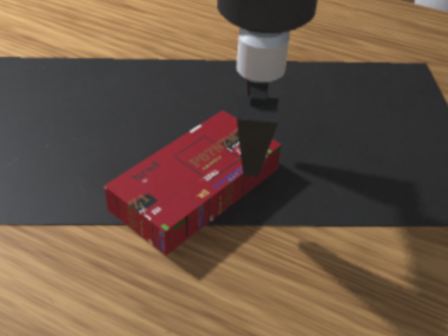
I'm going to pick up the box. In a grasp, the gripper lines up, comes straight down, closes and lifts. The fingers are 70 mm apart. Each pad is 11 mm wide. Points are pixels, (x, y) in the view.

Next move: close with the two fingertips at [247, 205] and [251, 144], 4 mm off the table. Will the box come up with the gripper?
No.
